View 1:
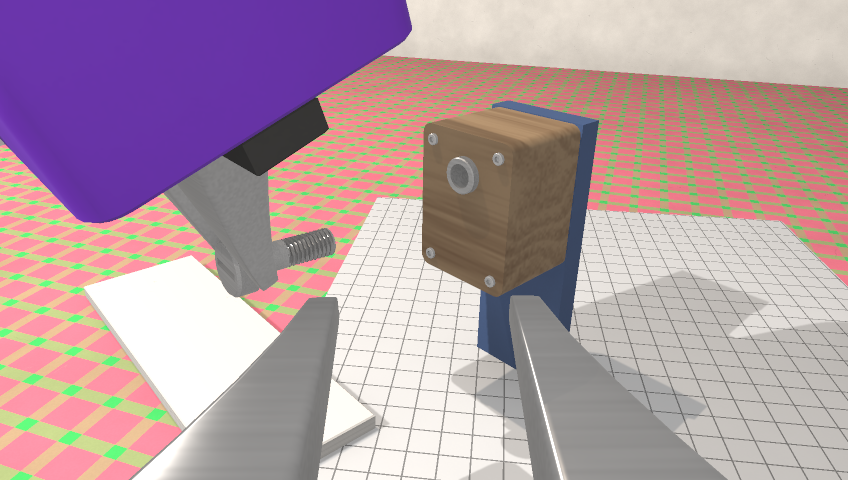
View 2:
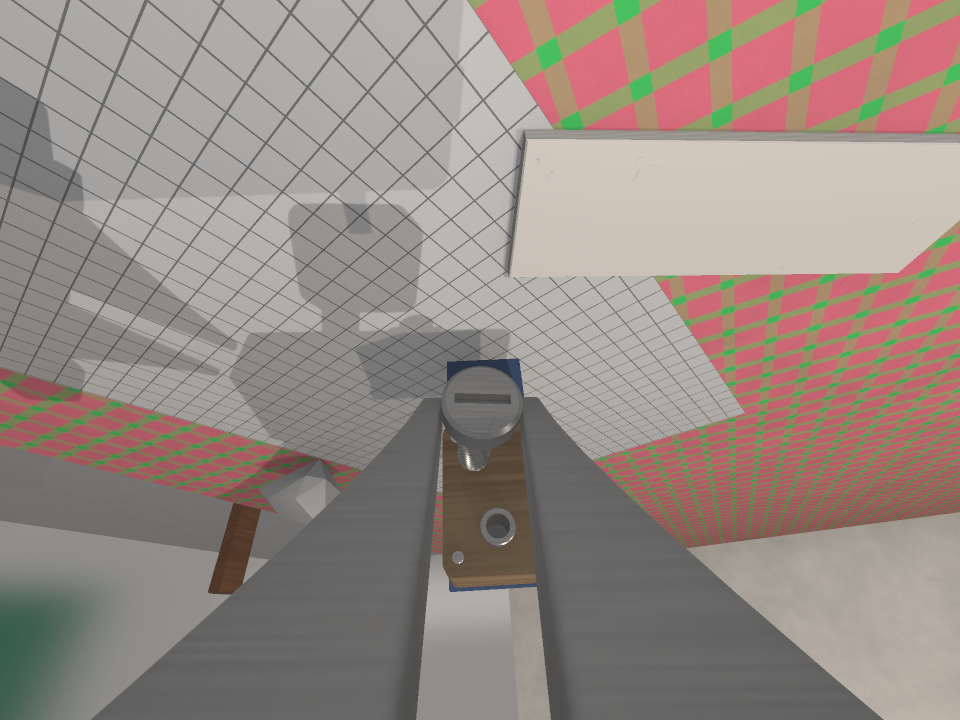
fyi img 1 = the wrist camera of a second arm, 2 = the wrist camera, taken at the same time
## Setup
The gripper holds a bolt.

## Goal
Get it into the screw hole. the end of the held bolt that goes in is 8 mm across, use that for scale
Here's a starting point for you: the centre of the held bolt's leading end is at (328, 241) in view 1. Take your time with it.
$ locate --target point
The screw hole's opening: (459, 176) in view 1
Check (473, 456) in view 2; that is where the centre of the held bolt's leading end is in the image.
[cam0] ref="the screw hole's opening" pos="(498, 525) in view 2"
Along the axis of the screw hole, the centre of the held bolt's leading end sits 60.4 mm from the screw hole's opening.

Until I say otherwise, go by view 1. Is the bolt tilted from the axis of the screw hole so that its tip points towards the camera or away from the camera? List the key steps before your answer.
If it were straight, the bolt would be seen about 60° from end-on
It's seen about 63° from end-on
Its tail end leans 63 - 60 = 3° away from the camera, so its tip points towards the camera
=> towards
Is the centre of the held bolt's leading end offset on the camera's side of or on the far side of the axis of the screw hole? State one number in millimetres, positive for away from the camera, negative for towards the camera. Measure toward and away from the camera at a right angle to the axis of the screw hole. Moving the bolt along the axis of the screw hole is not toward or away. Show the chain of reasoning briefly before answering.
View 1: tip at (328, 241), screw hole at (459, 176)
View 2: tip at (473, 456), screw hole at (498, 525)
Let g be the gap along the axis, d the offset away from view 1's camera, and s the offset downward in view 1
s ≈ 6.3 mm
In view 1 it looks 39.9 mm out along the axis: 0.72 g + 0.69 d - 0.01 s = 39.9
In view 2 it looks -8.1 mm across the axis (right is positive): 0.76 d - 0.65 s = -8.1
Solving: g = 60.6 mm, d = -5.3 mm
=> -5.3
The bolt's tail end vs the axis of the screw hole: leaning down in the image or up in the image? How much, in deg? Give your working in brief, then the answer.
Tip at (328, 241)
20 mm back along its center line: (262, 259)
If it were straight, that would be at (265, 263)
The difference has a component of 4.6 px up in the image
At about 3.87 px/mm, that's 4.6 / 3.87 = 1.2 mm
Its tail end leans asin(1.2 / 20) = 3° that way, so its tip points down in the image
=> up, 3°
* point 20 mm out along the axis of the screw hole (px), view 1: (416, 189)
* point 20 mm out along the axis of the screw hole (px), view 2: (499, 511)
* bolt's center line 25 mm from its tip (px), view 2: (480, 410)
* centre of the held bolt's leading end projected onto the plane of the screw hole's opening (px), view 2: (476, 518)
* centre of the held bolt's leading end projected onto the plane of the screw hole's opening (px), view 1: (475, 190)
